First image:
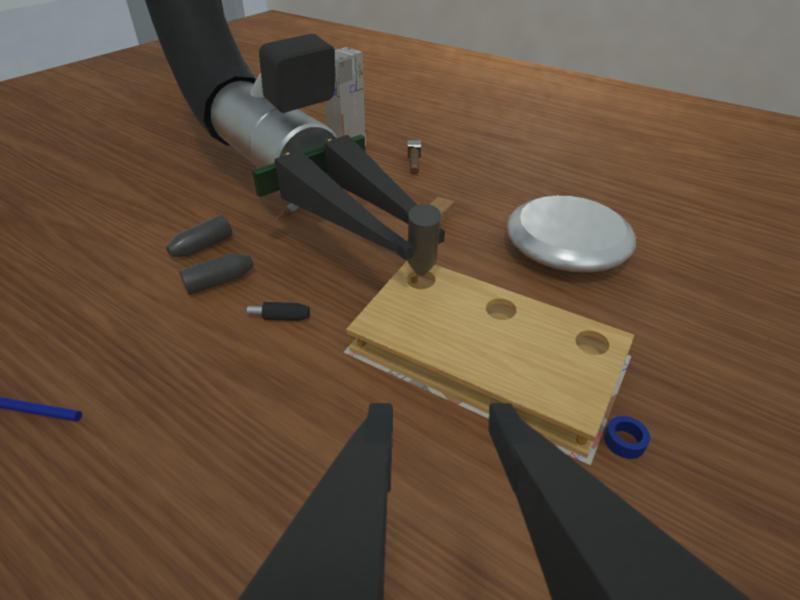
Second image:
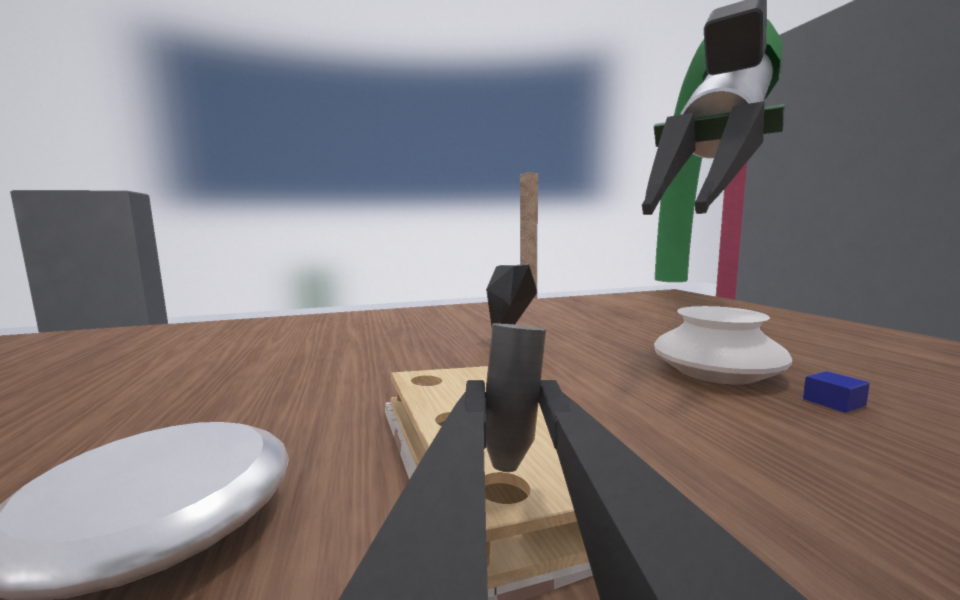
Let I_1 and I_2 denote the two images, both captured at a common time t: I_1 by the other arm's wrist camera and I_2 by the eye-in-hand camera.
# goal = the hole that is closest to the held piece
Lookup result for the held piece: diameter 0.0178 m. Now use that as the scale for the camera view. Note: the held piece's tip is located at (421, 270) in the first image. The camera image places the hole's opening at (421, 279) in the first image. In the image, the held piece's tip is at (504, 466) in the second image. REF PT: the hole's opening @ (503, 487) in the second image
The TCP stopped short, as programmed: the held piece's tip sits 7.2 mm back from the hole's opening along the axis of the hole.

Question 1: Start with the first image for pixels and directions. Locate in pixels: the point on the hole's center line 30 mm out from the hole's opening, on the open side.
(420, 241)
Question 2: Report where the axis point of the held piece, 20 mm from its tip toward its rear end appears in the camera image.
(422, 248)
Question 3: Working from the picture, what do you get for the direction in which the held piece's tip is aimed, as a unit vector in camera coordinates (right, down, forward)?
[-0.01, 0.61, 0.79]
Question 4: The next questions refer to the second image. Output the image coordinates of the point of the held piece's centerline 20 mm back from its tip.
(510, 406)
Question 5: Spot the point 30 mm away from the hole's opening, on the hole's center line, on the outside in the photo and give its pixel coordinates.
(508, 401)
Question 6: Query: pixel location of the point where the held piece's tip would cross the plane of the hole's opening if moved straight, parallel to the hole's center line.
(503, 487)
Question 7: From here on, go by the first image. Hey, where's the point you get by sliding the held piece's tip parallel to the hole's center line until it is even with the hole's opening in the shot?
(421, 279)
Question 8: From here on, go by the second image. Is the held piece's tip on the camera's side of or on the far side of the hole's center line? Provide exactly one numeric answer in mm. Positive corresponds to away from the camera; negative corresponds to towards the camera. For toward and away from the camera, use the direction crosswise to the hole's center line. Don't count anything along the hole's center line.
0.0
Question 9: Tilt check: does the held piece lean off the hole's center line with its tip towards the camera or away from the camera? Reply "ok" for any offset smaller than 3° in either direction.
towards
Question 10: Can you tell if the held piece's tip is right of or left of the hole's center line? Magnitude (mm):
0.0 mm
